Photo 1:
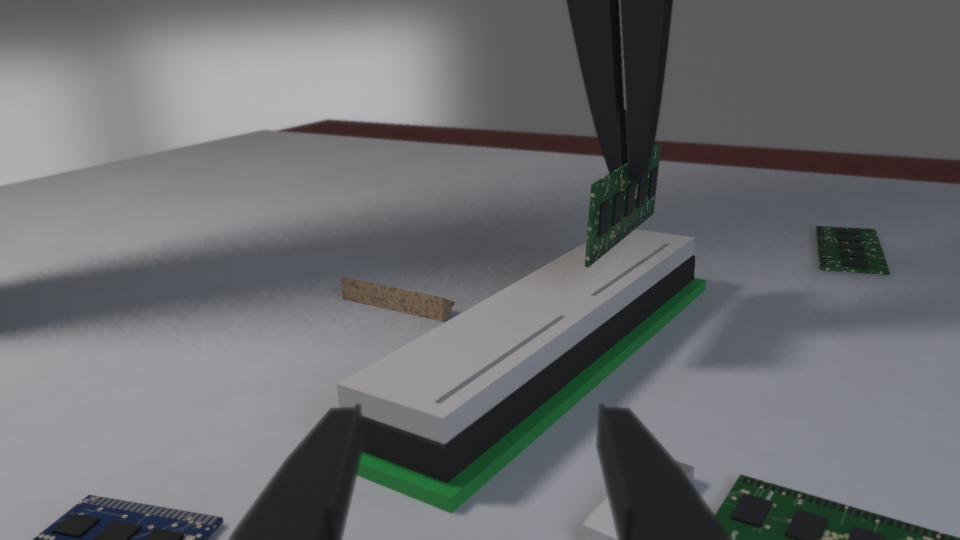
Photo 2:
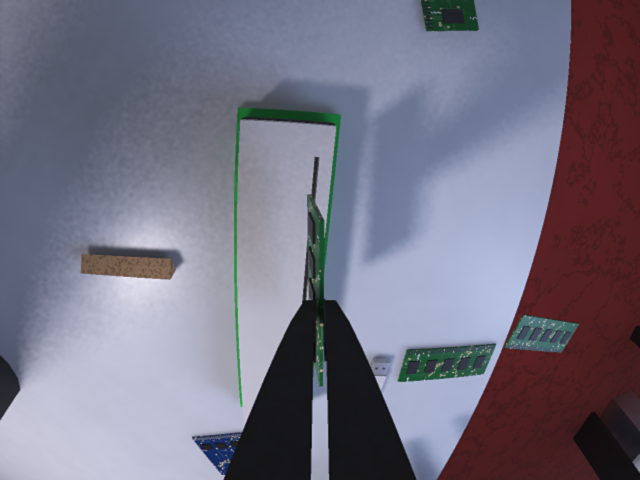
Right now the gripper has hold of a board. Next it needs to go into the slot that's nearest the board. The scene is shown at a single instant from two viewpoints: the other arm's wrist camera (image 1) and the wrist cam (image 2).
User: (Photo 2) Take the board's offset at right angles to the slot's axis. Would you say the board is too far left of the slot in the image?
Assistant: Yes
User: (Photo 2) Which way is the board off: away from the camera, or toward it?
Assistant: away
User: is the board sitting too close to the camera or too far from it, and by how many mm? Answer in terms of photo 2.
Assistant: too far from the camera, 12.0 mm
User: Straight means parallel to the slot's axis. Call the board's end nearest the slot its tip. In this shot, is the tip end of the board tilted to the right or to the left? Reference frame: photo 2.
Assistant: It's tilted to the left.
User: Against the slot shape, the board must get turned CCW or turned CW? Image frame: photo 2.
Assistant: CW
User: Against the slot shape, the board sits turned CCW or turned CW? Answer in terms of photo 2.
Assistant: CCW
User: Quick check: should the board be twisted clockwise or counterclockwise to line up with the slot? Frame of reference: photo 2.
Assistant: clockwise
